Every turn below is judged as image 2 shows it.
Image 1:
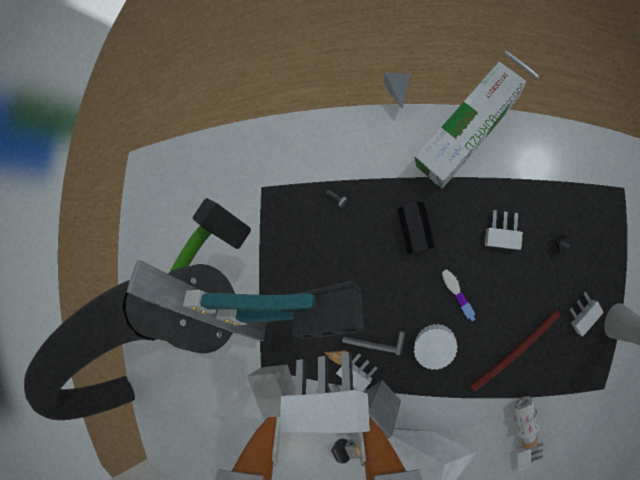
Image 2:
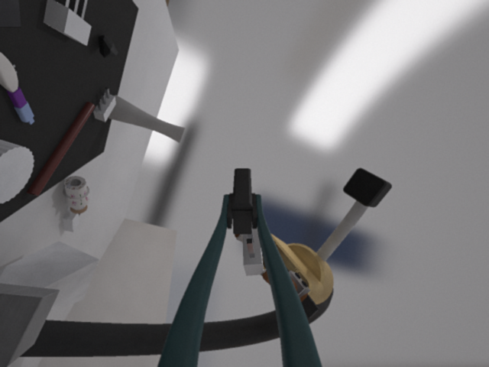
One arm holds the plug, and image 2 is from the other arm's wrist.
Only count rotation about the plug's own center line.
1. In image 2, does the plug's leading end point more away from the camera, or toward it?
Toward

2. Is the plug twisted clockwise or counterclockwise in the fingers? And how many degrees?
30° clockwise

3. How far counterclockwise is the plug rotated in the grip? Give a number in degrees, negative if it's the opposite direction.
-30
